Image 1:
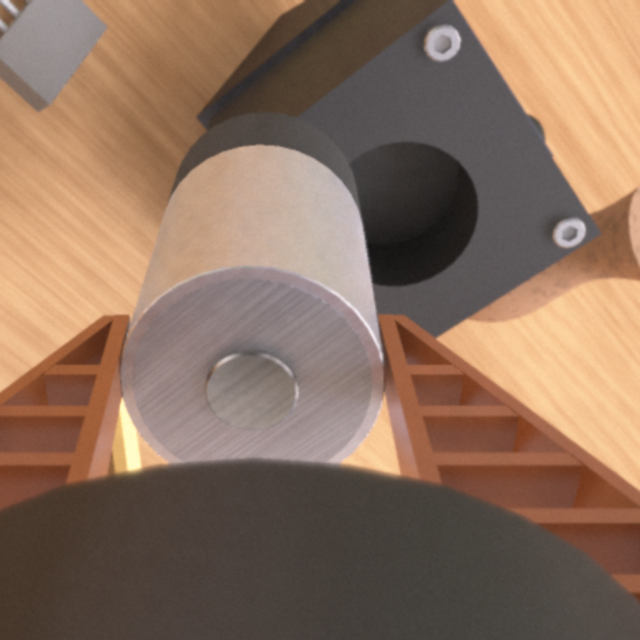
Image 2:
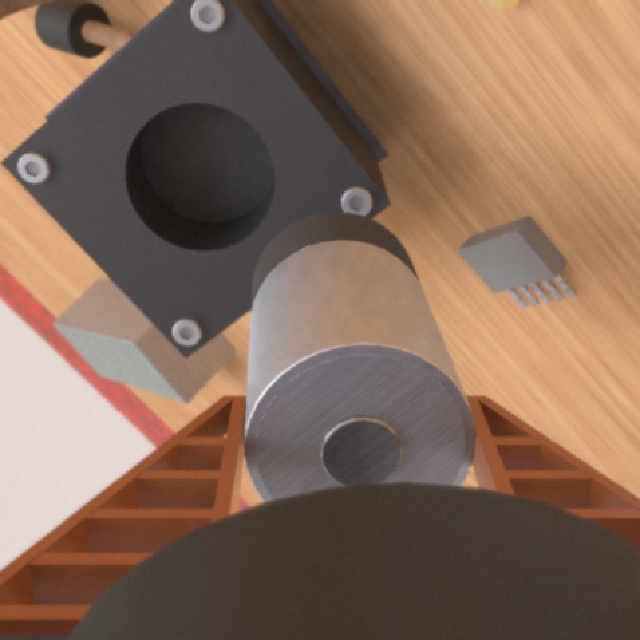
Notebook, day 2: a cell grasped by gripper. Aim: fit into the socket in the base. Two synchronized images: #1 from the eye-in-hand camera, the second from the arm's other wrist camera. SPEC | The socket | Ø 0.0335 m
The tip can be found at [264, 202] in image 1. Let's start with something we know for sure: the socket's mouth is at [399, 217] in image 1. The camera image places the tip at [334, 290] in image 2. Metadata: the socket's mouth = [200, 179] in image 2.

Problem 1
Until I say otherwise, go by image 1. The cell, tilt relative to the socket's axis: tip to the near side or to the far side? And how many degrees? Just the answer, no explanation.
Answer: 1.0 deg to the far side

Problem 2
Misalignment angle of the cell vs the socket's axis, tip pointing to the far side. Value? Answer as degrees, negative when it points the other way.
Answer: 1.0

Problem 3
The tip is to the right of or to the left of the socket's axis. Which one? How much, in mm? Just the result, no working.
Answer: 25.2 mm left

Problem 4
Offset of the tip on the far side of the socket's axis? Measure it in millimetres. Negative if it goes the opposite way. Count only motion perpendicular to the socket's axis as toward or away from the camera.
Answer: -21.4

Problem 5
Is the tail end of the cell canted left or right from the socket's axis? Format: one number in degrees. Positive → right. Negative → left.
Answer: -1.9

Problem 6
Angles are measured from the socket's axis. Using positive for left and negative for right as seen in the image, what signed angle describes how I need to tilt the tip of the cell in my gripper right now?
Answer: 1.9°
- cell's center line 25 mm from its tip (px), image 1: [260, 262]
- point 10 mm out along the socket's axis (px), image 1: [406, 236]
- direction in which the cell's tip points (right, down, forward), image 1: [0.04, -0.53, 0.85]
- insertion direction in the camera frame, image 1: [0.00, -0.53, 0.85]
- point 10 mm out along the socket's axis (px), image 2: [195, 191]
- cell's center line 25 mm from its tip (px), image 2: [342, 342]
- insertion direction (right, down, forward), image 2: [0.00, -0.43, 0.90]
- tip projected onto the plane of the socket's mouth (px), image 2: [331, 244]
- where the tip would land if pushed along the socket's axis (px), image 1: [263, 148]

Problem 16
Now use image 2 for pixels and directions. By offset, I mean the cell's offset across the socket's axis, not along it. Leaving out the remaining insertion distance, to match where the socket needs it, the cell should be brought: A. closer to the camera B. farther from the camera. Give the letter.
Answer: A

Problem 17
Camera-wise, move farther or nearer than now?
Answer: Nearer
